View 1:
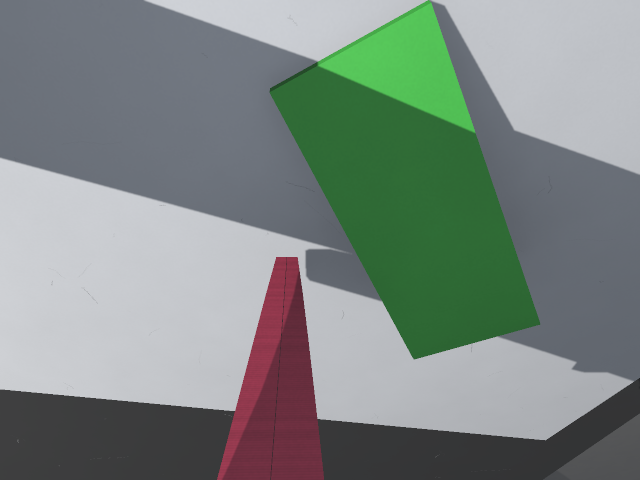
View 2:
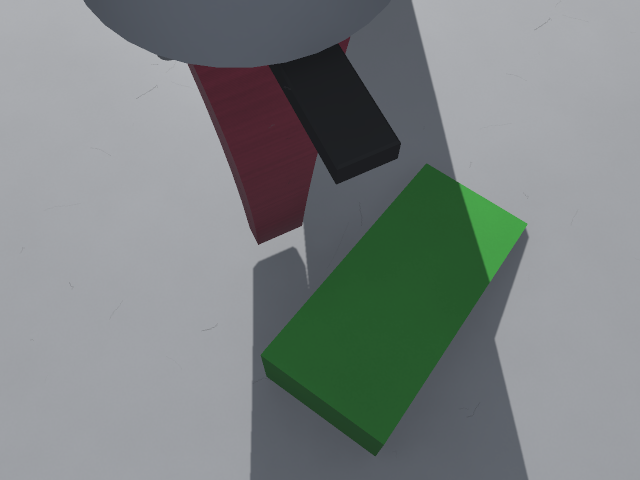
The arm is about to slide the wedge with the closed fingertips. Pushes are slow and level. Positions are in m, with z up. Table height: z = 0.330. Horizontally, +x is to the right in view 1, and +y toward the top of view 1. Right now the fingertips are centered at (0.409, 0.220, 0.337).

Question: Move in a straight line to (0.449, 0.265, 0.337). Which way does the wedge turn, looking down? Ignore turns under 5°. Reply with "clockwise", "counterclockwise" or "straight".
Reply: clockwise

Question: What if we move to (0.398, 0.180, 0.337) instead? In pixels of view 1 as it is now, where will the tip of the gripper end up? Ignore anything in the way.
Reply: (267, 333)
